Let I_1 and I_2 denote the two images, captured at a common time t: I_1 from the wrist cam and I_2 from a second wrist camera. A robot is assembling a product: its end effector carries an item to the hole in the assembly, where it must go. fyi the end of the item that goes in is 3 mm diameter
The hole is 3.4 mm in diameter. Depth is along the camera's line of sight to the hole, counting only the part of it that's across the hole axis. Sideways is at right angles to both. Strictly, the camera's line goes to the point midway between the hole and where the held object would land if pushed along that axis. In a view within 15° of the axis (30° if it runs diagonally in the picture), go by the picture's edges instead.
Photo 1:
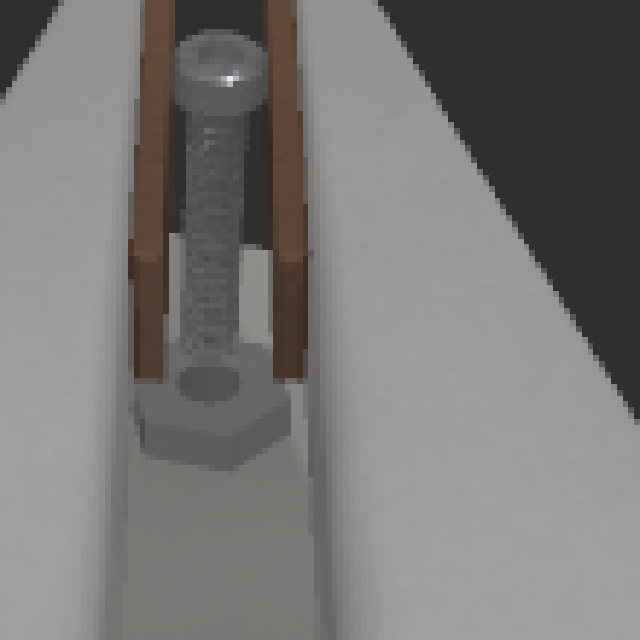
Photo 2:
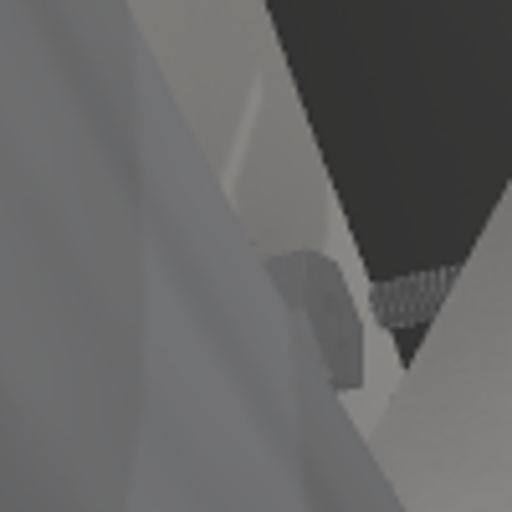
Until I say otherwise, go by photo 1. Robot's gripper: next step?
It's lined up and straight, so push it straight in.
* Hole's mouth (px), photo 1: (208, 382)
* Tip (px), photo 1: (208, 345)
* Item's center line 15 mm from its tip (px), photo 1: (217, 120)
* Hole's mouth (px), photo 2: (335, 318)
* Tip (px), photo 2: (378, 307)
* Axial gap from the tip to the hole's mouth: 0.27 cm
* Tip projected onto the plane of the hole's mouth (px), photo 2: (335, 318)
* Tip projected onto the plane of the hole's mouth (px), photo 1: (208, 382)
